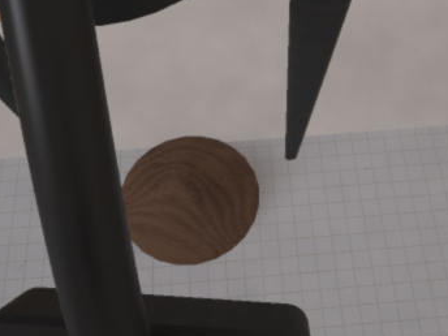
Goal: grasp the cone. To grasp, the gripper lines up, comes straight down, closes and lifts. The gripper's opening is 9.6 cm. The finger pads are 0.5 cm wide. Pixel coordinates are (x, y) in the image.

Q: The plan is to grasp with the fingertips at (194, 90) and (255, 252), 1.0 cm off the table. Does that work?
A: No
